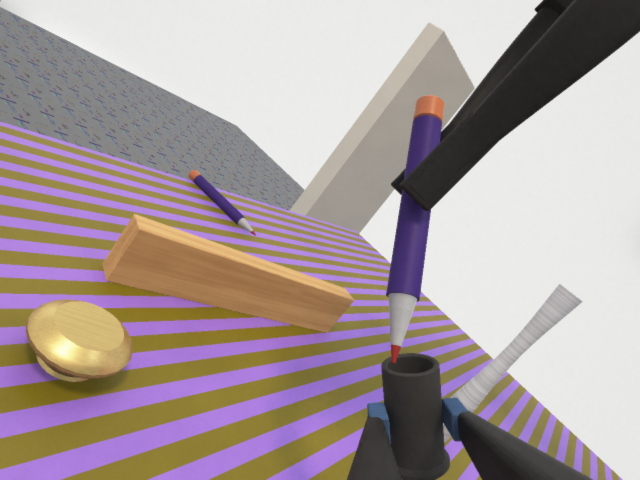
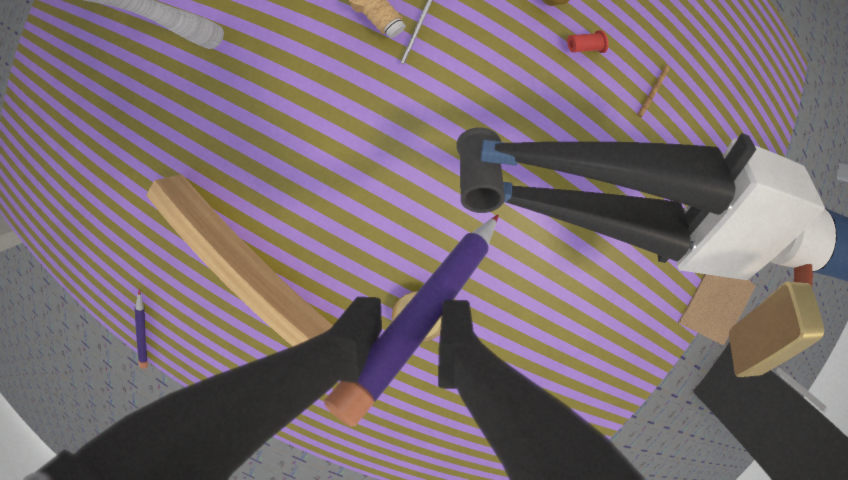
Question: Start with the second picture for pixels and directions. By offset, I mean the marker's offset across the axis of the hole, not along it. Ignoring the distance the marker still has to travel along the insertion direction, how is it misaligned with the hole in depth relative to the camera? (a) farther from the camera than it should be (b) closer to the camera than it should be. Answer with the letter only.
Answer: a
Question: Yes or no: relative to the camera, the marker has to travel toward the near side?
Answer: Yes
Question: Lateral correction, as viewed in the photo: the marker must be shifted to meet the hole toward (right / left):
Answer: Left
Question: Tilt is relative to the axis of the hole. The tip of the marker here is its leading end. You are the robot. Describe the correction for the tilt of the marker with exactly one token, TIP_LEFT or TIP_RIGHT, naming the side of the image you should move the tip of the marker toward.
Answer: TIP_LEFT
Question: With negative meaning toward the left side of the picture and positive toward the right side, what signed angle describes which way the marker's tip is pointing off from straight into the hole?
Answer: +26°
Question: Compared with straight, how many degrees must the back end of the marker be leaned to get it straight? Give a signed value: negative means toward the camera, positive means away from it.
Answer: +21°
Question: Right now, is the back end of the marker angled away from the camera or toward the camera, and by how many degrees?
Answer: Toward the camera, 21 degrees
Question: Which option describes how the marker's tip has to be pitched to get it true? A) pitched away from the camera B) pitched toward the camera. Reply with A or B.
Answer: B
